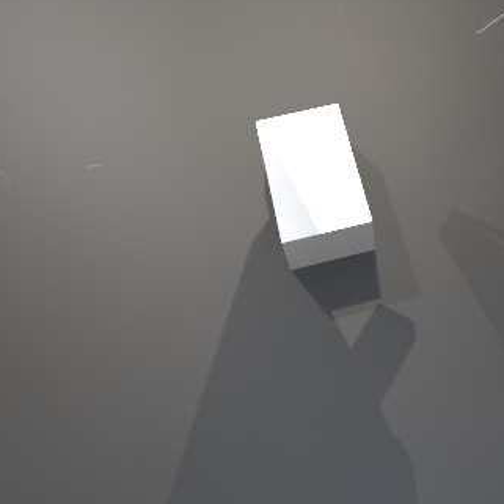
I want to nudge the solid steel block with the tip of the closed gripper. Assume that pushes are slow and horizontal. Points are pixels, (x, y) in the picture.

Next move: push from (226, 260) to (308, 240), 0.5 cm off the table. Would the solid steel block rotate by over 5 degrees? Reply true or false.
true
